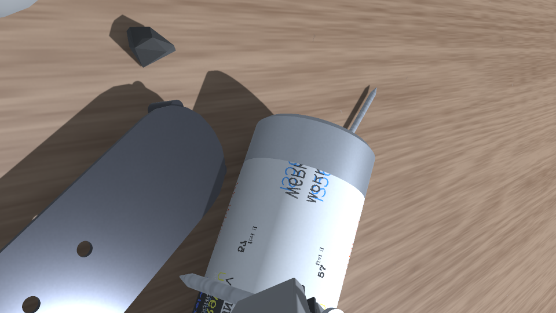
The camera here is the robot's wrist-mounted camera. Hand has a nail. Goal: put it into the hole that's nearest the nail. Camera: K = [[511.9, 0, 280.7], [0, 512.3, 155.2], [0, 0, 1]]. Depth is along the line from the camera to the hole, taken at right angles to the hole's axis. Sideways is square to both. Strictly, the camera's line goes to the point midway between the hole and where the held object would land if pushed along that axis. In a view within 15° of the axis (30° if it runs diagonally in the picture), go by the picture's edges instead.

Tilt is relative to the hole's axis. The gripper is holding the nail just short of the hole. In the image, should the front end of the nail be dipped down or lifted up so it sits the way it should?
down
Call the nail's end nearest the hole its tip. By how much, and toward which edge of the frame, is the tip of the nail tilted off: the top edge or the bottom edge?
2° toward the top edge
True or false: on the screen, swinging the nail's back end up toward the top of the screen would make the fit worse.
False
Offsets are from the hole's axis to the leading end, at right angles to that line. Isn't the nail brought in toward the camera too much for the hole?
No
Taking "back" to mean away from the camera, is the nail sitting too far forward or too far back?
too far back
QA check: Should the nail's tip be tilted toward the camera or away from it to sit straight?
The tip should be tilted 3° toward the camera.
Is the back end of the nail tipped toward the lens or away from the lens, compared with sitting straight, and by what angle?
Toward the lens, 3°
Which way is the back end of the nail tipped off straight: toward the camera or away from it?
The back end is tipped toward the camera.
